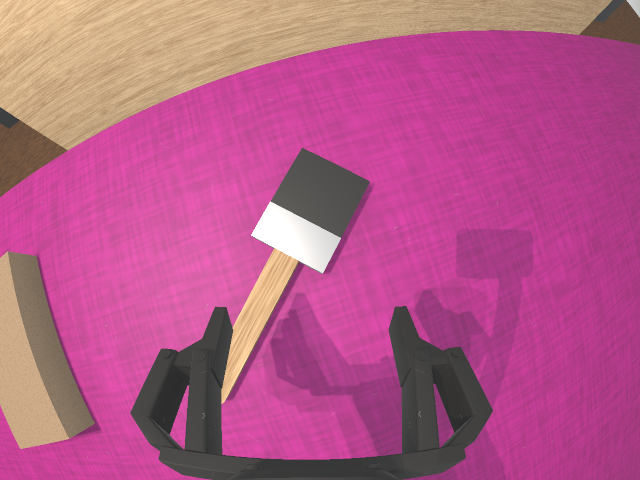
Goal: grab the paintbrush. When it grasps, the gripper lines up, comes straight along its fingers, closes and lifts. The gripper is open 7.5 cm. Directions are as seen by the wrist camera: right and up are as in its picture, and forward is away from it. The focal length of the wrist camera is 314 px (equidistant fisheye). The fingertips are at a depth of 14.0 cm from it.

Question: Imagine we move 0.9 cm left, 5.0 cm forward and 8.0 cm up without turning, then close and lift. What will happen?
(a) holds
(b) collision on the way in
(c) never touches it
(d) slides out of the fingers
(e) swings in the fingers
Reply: c
